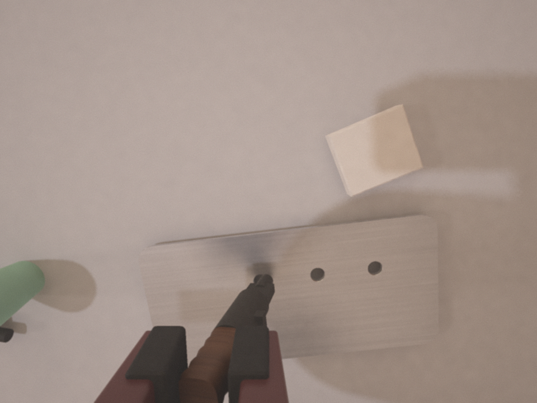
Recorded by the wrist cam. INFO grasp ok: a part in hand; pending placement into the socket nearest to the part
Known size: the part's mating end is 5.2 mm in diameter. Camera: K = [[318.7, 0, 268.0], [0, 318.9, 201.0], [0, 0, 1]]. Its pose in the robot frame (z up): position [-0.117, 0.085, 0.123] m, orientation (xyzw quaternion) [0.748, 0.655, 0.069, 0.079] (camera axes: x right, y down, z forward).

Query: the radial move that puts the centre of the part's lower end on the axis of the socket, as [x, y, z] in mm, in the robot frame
[0.7, -2.5, 0.0]

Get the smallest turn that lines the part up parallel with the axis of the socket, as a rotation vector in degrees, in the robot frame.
[-16, 1, 0]

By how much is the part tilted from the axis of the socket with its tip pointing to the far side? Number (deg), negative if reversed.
-2

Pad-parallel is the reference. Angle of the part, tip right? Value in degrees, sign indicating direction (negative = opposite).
15

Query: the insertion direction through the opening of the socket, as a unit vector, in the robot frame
[0.00, 0.00, -1.00]

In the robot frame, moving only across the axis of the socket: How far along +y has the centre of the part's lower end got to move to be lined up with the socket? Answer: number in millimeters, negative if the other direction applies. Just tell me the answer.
-2

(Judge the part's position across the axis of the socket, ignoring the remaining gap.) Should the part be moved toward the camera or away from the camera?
away from the camera

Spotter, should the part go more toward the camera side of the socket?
No

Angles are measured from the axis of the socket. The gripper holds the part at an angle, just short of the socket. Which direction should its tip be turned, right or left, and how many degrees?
Left, 15 degrees

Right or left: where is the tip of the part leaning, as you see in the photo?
right

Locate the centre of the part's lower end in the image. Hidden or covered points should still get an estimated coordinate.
(266, 280)

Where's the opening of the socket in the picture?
(260, 281)

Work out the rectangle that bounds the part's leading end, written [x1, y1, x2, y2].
[260, 273, 273, 286]

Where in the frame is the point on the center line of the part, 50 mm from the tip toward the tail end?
(207, 378)

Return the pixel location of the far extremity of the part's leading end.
(266, 286)

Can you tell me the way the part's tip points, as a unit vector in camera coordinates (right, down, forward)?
[0.27, -0.22, 0.94]

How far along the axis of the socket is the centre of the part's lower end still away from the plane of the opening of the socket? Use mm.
1 mm

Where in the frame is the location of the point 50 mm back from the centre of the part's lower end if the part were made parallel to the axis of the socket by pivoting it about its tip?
(265, 380)

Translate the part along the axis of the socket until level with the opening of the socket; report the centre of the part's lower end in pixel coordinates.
(266, 278)
